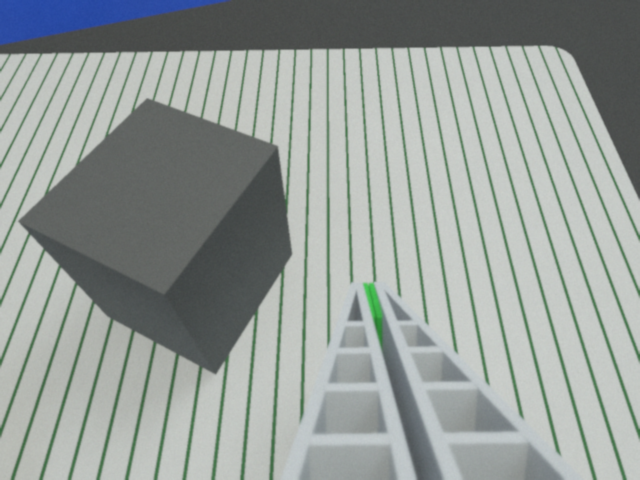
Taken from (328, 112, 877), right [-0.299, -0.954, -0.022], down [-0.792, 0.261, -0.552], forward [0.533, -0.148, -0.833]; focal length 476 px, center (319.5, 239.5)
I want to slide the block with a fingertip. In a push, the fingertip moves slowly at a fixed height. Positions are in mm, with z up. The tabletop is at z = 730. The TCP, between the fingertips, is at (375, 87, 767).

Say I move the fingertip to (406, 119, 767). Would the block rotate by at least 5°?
No.

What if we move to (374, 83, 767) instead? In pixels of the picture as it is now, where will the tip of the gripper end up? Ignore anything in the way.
(383, 308)

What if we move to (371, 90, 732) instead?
(356, 372)

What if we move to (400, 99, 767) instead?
(295, 241)

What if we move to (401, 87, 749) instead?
(334, 262)

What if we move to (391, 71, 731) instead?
(388, 299)
